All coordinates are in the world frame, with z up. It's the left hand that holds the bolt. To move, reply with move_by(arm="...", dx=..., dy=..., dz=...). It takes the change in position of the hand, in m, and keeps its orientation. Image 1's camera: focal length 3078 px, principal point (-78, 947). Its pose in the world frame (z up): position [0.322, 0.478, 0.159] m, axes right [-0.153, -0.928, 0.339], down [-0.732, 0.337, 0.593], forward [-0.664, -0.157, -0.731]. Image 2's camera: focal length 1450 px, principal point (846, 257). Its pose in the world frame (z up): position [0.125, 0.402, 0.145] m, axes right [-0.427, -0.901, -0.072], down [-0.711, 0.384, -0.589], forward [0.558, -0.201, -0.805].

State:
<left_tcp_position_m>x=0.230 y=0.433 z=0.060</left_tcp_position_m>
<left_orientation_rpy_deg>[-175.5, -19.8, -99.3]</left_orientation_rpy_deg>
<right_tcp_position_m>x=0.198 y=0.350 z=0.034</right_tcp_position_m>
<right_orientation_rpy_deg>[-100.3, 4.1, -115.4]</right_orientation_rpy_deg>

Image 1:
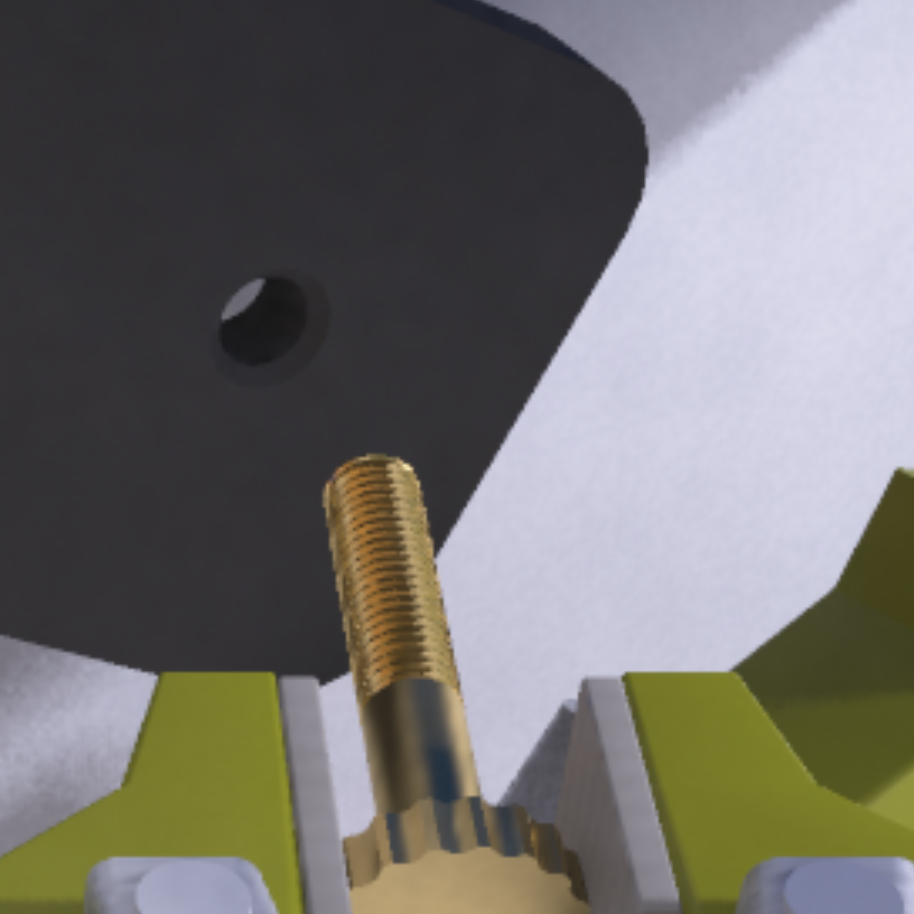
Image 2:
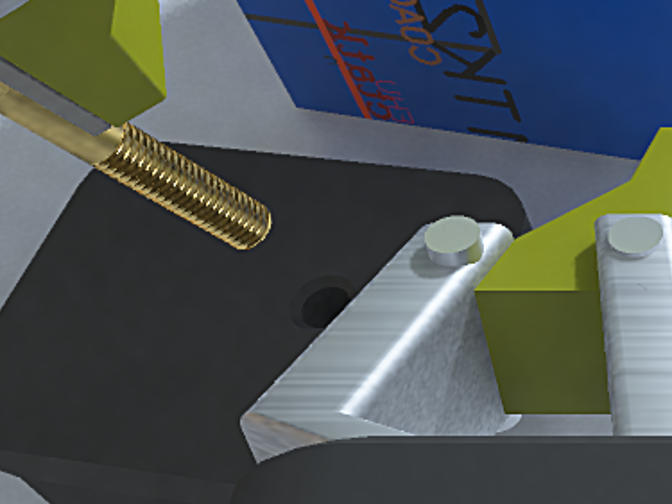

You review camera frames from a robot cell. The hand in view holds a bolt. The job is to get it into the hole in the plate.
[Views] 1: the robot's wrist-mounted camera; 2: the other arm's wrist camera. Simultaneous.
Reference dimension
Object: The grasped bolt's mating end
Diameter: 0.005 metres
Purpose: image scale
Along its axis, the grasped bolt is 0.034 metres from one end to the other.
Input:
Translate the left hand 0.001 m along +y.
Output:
move_by(arm="left", dx=0.000, dy=0.001, dz=0.000)

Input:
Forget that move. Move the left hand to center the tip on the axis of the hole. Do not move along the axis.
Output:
move_by(arm="left", dx=0.001, dy=-0.002, dz=0.000)
